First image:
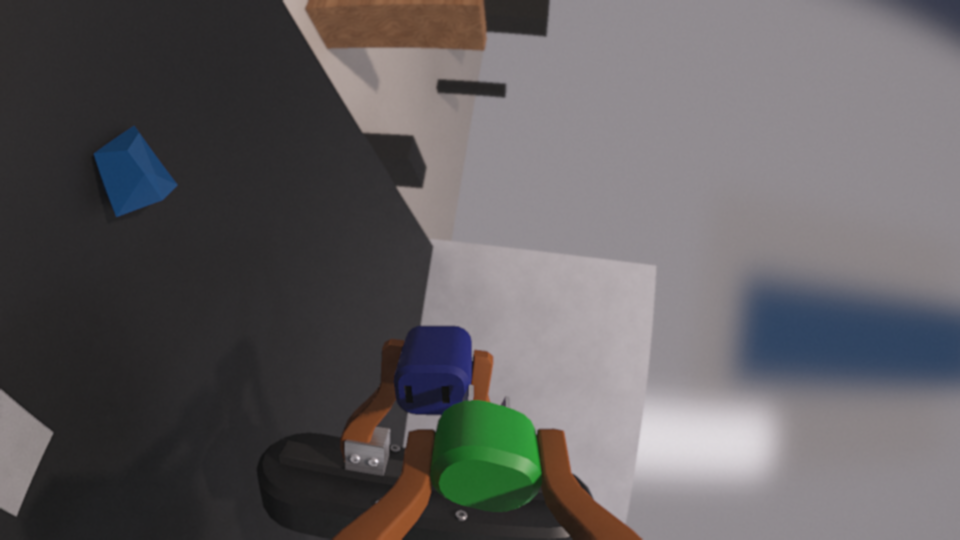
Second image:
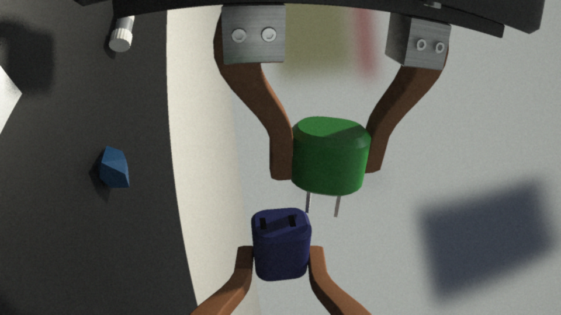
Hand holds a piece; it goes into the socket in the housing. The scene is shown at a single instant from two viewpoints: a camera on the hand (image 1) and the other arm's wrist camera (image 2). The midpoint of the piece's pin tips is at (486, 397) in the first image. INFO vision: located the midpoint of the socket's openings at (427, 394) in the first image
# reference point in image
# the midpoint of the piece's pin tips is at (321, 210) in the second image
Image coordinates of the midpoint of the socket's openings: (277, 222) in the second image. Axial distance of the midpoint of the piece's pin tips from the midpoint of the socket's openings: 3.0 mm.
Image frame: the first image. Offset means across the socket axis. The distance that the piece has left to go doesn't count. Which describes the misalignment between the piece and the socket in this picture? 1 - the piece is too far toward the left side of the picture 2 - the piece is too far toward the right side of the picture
2

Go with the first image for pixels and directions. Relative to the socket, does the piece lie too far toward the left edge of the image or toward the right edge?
It lies too far toward the right edge.

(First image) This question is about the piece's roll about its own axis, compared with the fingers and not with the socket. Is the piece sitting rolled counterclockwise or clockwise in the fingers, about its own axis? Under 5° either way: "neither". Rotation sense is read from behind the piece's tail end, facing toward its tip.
clockwise

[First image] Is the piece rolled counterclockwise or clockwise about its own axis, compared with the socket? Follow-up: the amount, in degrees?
21.7° clockwise

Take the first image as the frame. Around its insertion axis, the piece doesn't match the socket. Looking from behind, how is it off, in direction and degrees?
Clockwise by 21.7°

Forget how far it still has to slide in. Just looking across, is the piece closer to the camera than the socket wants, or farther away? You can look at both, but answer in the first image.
closer

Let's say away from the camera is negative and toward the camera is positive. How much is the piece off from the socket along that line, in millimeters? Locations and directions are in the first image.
+3.3 mm
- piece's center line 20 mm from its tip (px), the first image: (486, 436)
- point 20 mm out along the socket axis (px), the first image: (420, 432)
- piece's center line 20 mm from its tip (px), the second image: (326, 173)
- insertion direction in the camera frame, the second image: [-0.01, 0.86, 0.51]
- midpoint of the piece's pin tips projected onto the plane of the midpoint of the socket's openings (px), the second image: (321, 215)
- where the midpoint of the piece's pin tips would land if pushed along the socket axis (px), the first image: (486, 392)
